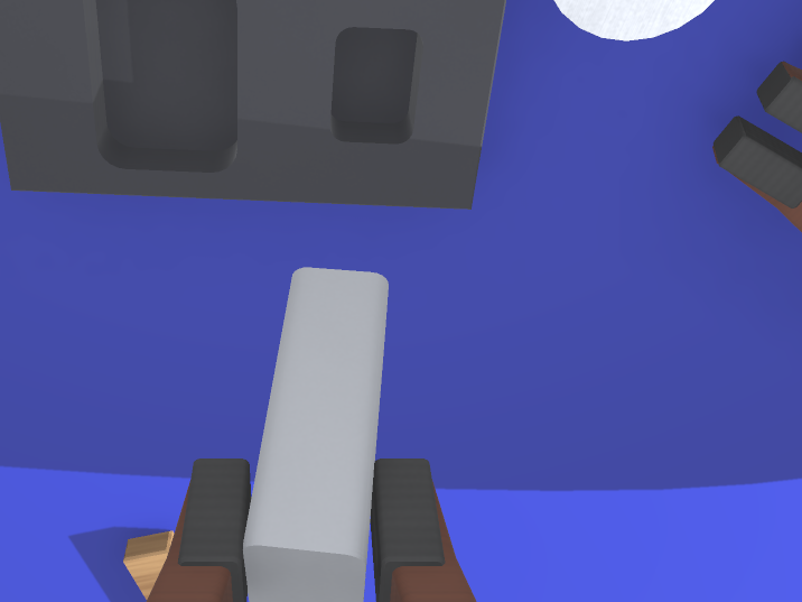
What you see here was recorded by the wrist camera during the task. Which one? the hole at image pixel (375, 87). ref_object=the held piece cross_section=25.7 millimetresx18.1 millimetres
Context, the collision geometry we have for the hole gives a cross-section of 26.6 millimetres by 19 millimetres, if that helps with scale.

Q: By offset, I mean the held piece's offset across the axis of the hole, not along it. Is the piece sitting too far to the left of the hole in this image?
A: Yes
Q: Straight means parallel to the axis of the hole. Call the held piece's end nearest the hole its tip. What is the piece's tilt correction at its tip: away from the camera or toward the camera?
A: The tip needs 13° away from the camera.
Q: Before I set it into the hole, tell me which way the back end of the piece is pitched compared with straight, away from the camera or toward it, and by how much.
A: Away from the camera by 13°
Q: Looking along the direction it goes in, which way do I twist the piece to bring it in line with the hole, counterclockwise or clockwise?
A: Twist it 3° clockwise.
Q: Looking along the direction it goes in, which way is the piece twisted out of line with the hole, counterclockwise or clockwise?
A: It's twisted 3° counterclockwise out of line.
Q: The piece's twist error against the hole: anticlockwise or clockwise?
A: The twist error is anticlockwise.
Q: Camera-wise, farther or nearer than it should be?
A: Farther
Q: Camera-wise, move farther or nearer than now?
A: Nearer
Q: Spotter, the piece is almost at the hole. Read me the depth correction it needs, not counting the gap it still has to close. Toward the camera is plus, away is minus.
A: +26 mm
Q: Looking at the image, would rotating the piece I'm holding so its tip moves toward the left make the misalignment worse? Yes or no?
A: No
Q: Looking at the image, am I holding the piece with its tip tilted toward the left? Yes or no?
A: No
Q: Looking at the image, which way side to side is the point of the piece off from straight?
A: Right
